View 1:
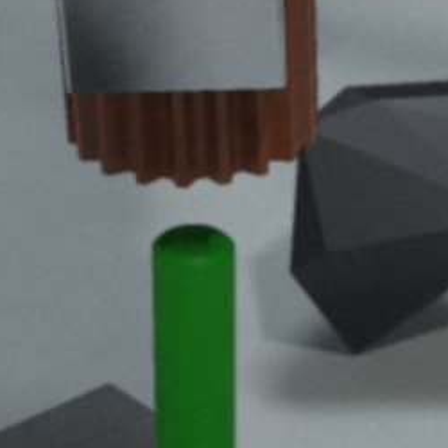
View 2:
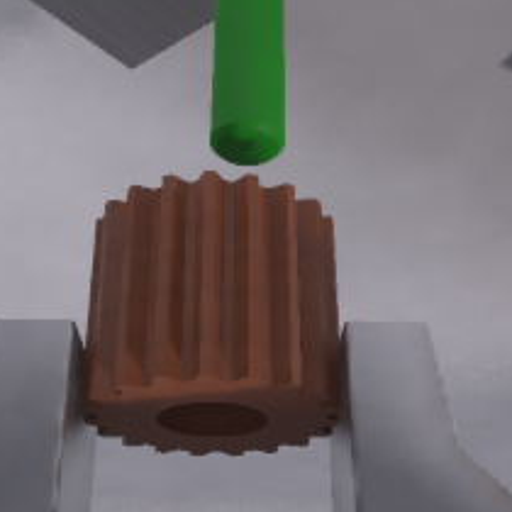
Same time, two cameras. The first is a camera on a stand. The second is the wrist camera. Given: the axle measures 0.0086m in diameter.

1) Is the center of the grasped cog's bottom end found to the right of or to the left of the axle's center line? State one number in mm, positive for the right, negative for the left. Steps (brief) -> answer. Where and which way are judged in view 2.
Leading end at (215, 233), axle at (247, 148)
Gap along the axis ≈ 11.3 mm
Pushed straight on, it lands at (218, 147)
Its miss has a component of 28.9 px to the left
Scale that way ≈ 8.79 px/mm
Offset = 28.9 / 8.79 = 3.3 mm
Answer: -3.3
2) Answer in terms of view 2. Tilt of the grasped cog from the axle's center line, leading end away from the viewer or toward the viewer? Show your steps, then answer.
If it were straight, the grasped cog would be seen about 60° from end-on
It's seen about 62° from end-on
Its tail end leans 62 - 60 = 2° away from the viewer, so its leading end points toward the viewer
Answer: toward
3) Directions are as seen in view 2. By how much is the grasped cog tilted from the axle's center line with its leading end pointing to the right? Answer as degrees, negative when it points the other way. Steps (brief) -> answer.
Leading end at (215, 233)
20 mm back along its center line: (212, 415)
If it were straight, that would be at (208, 412)
The difference has a component of 4.1 px to the right
At about 10.34 px/mm, that's 4.1 / 10.34 = 0.4 mm
Its tail end leans asin(0.4 / 20) = 1° that way, so its leading end points to the left
Answer: -1
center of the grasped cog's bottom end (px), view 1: (193, 127)
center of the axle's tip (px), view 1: (193, 240)
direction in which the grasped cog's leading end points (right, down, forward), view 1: [-0.01, 0.86, 0.51]
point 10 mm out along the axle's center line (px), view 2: (245, 223)
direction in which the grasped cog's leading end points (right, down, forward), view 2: [0.01, -0.86, 0.51]
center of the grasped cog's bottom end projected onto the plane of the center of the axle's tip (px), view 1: (194, 225)
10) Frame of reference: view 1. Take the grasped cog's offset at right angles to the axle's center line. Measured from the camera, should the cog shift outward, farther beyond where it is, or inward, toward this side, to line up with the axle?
Inward
